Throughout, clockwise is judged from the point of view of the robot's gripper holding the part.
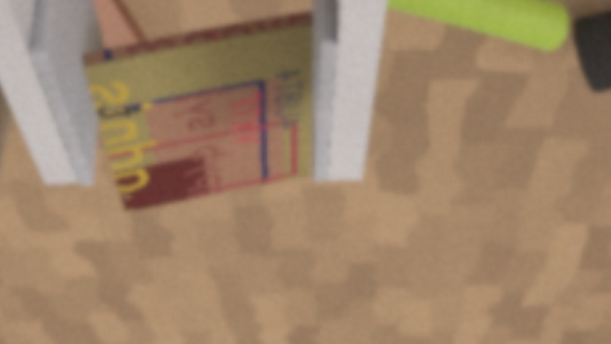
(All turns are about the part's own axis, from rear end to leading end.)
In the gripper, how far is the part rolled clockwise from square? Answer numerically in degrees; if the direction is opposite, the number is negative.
-12
